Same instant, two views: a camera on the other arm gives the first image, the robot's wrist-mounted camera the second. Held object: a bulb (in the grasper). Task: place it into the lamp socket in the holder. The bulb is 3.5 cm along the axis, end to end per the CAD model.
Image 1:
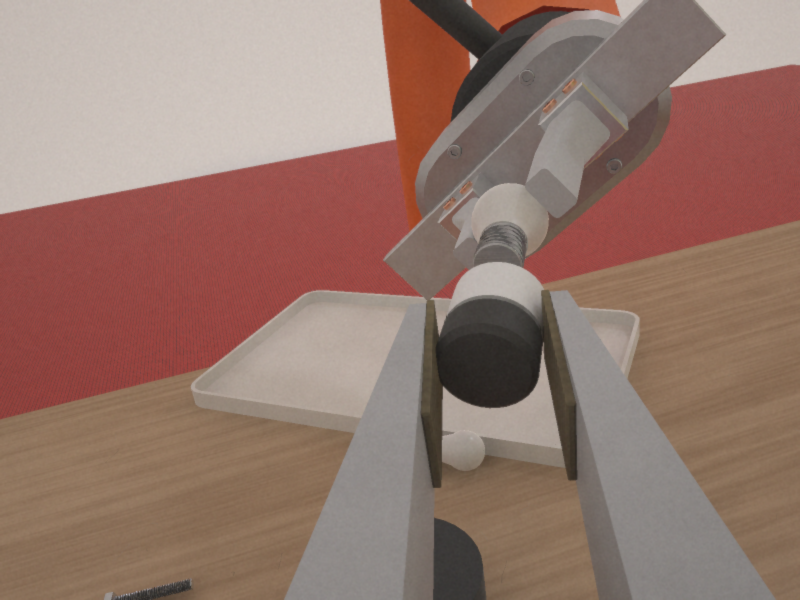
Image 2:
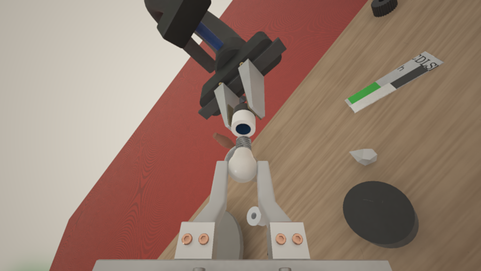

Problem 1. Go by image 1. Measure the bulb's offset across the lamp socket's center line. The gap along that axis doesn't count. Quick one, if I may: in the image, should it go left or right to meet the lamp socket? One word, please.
right

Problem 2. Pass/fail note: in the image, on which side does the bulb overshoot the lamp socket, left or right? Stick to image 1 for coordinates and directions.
Left
